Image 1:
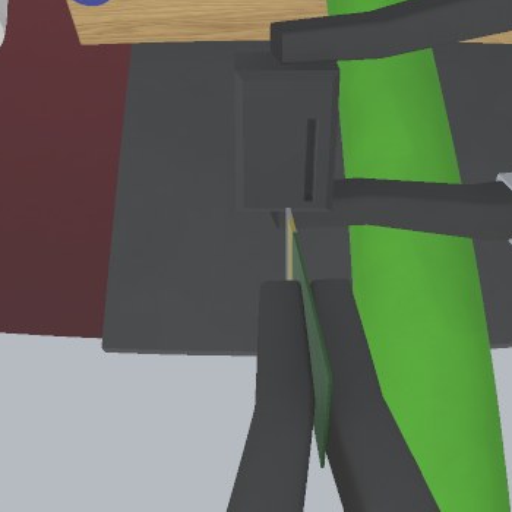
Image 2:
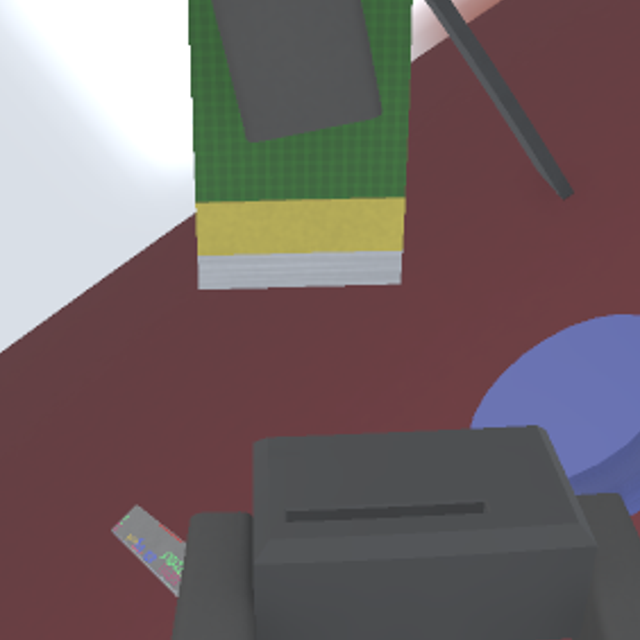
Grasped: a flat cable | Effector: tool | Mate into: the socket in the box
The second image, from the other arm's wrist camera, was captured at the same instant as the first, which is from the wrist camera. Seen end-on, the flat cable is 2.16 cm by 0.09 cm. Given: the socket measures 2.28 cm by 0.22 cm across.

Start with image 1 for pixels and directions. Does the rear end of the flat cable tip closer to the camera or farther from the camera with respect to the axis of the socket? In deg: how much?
closer, 1°
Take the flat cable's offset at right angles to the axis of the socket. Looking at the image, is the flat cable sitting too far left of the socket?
Yes
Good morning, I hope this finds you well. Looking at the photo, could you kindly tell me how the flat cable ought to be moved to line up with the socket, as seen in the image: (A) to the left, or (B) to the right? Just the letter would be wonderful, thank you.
B
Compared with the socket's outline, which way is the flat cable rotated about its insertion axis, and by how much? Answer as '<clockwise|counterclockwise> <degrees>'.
counterclockwise 2
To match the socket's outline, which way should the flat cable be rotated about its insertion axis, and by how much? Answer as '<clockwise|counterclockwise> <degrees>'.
clockwise 2
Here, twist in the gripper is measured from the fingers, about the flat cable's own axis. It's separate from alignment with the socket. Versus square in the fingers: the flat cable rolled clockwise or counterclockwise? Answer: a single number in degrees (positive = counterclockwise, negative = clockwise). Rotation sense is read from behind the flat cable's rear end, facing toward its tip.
2
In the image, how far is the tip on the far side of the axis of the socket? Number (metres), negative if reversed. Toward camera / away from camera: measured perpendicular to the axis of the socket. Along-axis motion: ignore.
0.0080
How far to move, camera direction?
8.0 mm toward the camera.
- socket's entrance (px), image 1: (310, 161)
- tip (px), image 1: (288, 250)
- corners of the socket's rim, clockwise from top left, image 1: (308, 119), (317, 119), (312, 201), (304, 201)
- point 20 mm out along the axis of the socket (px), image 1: (318, 202)
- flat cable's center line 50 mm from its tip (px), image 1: (324, 414)
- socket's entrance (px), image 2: (387, 510)
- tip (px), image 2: (300, 284)
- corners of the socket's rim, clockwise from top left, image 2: (286, 509), (484, 499), (488, 510), (287, 520)
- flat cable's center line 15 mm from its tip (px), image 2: (301, 152)
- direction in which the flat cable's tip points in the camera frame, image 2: [0.04, 0.87, 0.50]
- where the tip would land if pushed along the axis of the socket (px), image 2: (304, 480)
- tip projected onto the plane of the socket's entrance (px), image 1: (282, 194)
